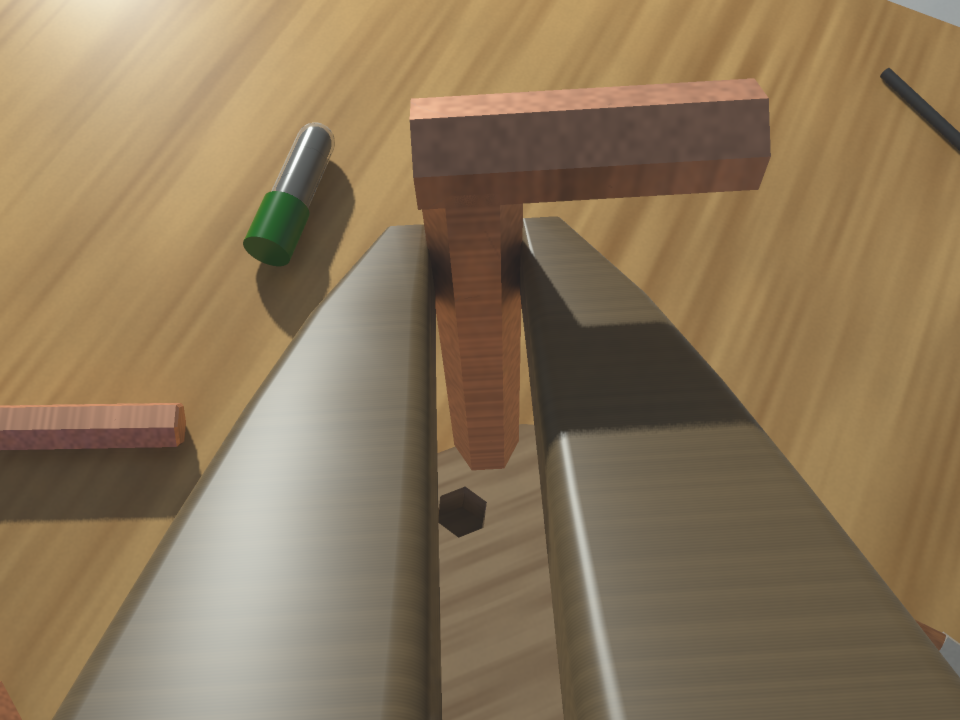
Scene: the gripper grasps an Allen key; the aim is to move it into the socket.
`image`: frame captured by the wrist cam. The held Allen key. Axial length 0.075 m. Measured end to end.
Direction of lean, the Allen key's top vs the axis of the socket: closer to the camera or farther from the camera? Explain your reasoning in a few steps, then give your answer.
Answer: If it were straight, the Allen key would be seen about 23° from end-on
It's seen about 21° from end-on
Its top leans 23 - 21 = 2° closer to the camera, so its tip points farther from the camera
Answer: closer
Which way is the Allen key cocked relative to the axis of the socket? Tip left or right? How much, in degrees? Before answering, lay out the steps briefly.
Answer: Tip at [486, 444]
50 mm back along its center line: [476, 272]
If it were straight, that would be at [518, 259]
The difference has a component of 39.7 px left
At about 9.61 px/mm, that's 39.7 / 9.61 = 4.1 mm
Its top leans asin(4.1 / 50) = 5° that way, so its tip points right
Answer: right, 5°
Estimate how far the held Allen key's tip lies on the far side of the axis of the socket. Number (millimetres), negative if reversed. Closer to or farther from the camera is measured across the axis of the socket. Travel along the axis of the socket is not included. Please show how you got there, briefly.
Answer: Tip at [486, 444], socket at [461, 511]
Gap along the axis ≈ 40.3 mm
Pushed straight in, it lands at [471, 530]
Its miss has a component of 17.3 px closer to the camera
Scale that way ≈ 5.27 px/mm
Offset = 17.3 / 5.27 = 3.3 mm
Answer: -3.3
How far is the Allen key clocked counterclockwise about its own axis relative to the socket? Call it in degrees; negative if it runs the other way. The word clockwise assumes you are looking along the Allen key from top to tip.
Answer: -20
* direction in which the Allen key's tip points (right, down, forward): [0.03, 0.43, 0.90]
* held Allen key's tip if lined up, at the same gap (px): [474, 421]
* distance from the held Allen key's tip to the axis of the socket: 4.0 mm
